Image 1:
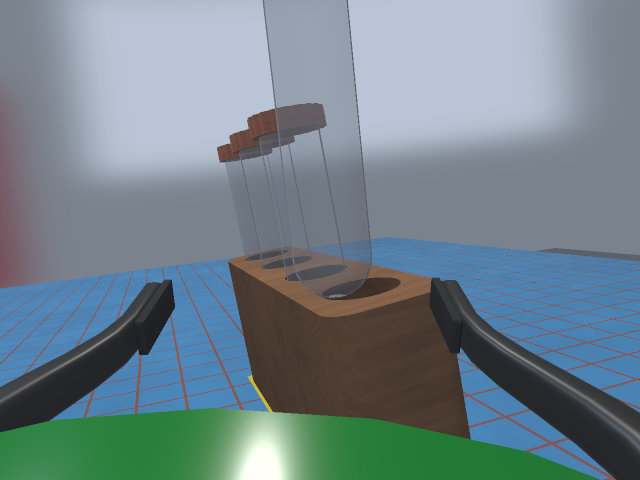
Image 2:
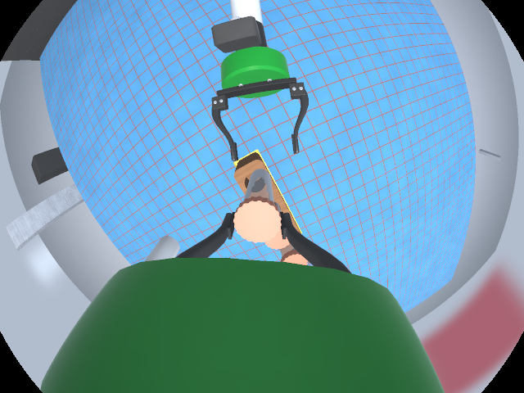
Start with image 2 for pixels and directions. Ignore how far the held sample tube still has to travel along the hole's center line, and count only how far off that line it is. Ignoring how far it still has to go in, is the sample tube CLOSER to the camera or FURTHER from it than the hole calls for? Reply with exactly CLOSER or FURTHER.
CLOSER

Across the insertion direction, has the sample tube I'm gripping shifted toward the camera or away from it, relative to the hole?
It has shifted toward the camera.

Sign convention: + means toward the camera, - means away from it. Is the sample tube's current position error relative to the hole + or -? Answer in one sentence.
The error is +.

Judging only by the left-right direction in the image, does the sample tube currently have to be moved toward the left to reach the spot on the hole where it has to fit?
Yes

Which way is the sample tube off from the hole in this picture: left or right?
right

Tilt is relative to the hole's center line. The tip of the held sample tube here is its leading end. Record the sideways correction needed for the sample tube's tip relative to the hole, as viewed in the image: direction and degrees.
Left, 5°
